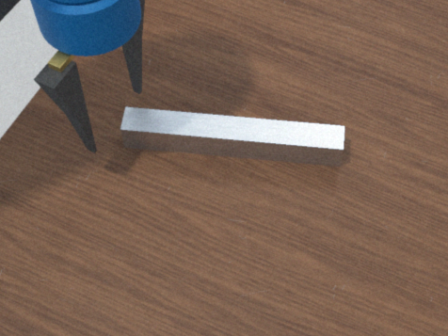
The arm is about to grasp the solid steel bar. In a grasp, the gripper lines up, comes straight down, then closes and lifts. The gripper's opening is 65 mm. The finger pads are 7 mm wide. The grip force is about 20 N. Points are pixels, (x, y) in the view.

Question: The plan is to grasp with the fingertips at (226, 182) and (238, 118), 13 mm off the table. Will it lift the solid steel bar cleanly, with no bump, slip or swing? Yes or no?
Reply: Yes
